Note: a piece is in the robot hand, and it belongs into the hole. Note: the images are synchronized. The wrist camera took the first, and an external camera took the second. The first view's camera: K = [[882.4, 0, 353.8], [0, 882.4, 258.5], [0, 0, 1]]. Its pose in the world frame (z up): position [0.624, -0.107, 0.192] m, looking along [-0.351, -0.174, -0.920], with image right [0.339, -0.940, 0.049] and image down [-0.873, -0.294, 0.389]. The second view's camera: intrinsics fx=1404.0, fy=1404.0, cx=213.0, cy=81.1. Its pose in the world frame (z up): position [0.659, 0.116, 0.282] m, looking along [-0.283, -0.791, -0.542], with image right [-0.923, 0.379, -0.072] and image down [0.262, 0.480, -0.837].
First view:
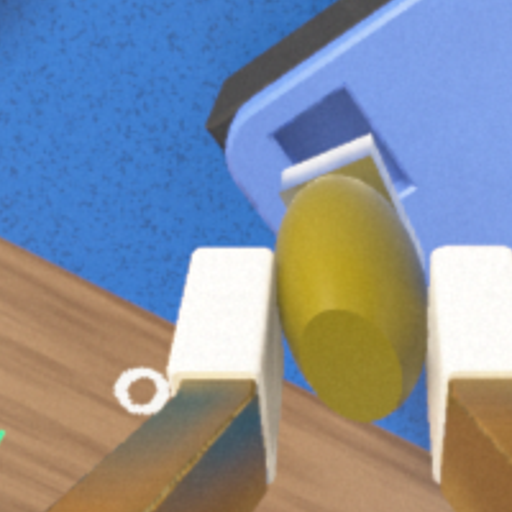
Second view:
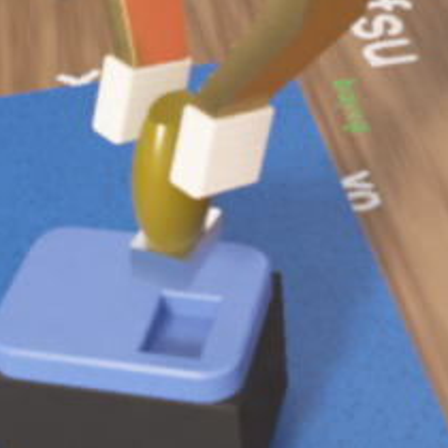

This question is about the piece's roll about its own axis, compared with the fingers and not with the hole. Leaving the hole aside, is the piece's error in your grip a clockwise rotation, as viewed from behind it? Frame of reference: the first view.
No
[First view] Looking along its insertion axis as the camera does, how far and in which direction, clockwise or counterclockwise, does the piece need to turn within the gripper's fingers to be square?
It needs to turn 23.3° clockwise in the fingers.
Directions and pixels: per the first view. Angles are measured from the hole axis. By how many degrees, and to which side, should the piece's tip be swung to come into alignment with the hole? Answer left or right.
3.5 degrees, left
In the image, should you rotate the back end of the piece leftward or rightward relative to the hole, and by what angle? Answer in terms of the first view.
Rightward, 3.5°
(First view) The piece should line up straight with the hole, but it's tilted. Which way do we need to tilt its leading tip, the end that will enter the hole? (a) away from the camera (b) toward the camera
a
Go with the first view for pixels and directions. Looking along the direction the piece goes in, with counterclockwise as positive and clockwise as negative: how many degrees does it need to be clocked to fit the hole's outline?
10.0°
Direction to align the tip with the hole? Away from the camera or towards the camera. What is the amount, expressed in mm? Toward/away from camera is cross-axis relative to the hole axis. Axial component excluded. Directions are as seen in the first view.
Towards, 1.8 mm
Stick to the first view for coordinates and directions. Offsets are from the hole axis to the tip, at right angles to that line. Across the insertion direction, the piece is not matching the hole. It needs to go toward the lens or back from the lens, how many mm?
Toward the lens, 1.8 mm.
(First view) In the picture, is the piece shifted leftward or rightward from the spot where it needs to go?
It's shifted rightward.
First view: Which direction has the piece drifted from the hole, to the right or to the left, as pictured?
It has drifted to the right.
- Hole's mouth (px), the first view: (343, 162)
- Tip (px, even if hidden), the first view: (354, 209)
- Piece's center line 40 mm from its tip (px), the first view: (351, 349)
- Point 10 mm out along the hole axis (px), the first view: (345, 181)
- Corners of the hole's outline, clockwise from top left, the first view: (272, 137), (344, 87), (412, 187), (342, 232)
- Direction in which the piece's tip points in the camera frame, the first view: [0.01, -0.43, 0.90]
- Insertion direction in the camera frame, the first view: [-0.05, -0.39, 0.92]
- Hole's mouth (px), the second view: (180, 323)
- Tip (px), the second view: (176, 260)
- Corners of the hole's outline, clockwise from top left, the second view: (163, 292), (219, 298), (198, 357), (139, 349)
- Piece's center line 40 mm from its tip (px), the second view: (173, 121)
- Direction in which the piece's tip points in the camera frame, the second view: [0.00, 0.83, 0.56]
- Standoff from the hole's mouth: 18.2 mm
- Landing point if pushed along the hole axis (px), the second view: (183, 318)
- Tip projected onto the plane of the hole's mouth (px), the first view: (349, 172)
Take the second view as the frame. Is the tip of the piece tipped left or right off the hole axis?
Left
